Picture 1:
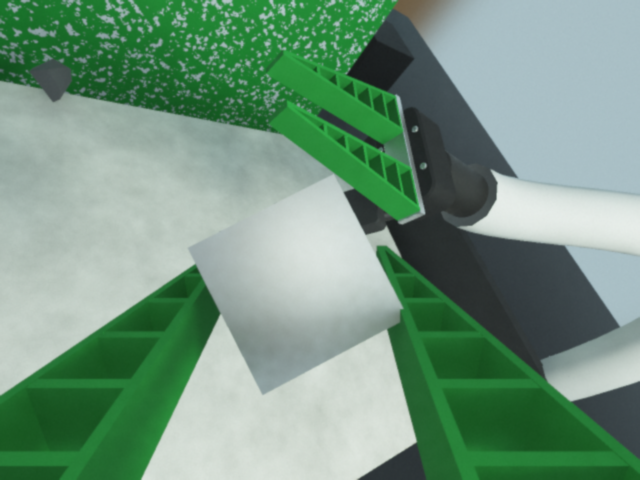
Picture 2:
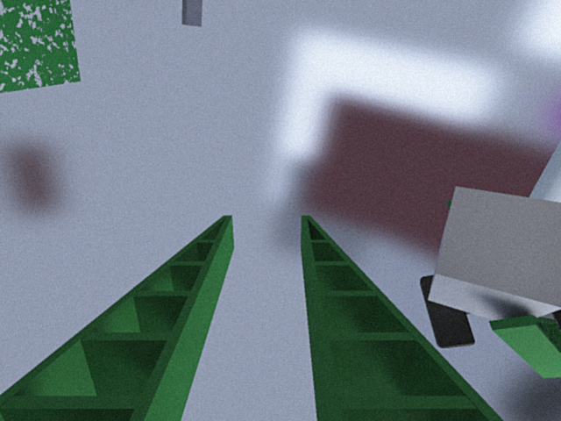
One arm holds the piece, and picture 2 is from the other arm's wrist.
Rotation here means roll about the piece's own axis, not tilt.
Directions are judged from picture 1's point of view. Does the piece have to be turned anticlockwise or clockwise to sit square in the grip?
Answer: clockwise
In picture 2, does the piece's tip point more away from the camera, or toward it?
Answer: toward
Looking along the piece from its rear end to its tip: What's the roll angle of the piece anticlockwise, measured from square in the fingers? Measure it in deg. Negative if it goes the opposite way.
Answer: +27
